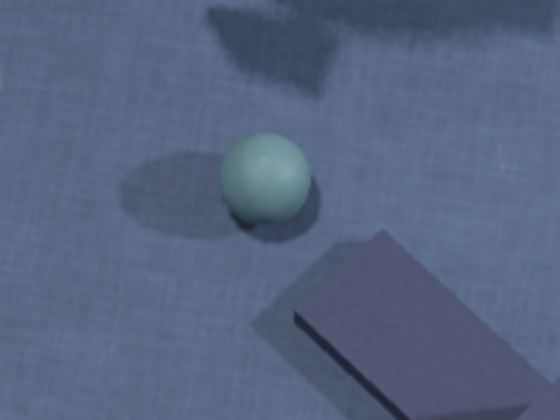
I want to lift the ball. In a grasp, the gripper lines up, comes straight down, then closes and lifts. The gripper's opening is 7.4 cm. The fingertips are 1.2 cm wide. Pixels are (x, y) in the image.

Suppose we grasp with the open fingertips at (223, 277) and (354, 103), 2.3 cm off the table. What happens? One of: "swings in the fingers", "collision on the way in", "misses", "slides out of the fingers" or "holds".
slides out of the fingers
